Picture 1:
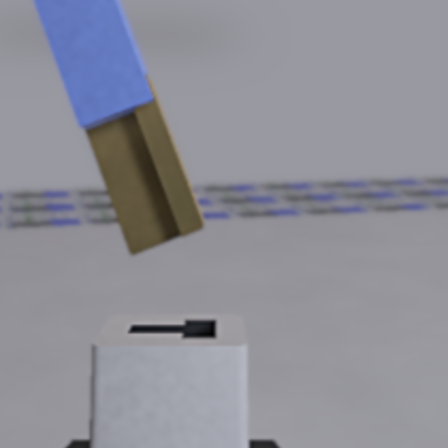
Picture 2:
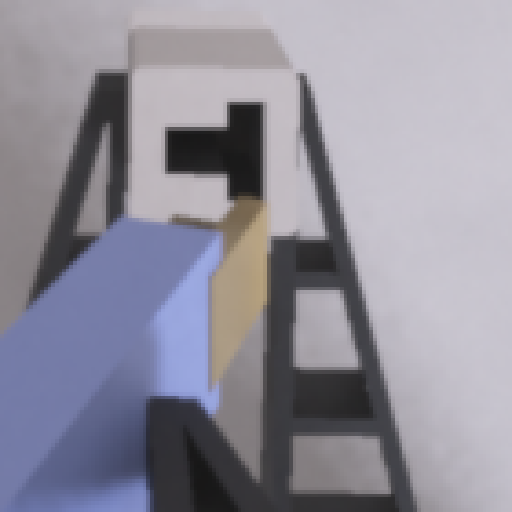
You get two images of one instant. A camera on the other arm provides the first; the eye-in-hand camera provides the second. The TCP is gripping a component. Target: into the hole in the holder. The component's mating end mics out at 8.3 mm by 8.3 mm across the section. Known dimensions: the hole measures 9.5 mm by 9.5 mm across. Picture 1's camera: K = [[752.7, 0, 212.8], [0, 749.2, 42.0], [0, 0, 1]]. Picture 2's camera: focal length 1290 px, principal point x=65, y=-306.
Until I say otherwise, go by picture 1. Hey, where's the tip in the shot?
x=169, y=240
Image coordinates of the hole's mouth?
x=173, y=328
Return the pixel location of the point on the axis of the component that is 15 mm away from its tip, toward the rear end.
x=120, y=108
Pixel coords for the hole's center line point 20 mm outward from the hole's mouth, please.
x=174, y=144
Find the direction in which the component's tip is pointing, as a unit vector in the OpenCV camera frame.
[0.37, 0.92, -0.16]
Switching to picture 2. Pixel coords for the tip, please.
x=221, y=240
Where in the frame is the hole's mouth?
x=214, y=151
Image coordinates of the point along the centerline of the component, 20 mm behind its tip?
x=143, y=342
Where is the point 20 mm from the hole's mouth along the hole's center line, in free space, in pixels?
x=237, y=239
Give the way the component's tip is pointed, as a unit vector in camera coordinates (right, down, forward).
[0.39, 0.03, 0.92]
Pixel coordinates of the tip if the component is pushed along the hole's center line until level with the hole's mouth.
x=211, y=197
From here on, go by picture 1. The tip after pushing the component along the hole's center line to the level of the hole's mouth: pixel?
x=168, y=337
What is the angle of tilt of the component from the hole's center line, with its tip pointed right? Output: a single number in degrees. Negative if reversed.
21.3
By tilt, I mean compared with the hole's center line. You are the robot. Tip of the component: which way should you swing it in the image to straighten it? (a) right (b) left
b
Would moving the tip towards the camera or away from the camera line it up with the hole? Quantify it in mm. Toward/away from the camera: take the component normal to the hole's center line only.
4.3 mm away
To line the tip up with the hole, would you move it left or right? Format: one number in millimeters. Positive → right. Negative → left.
0.5
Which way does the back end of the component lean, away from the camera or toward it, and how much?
Away from the camera, 2.0 degrees.
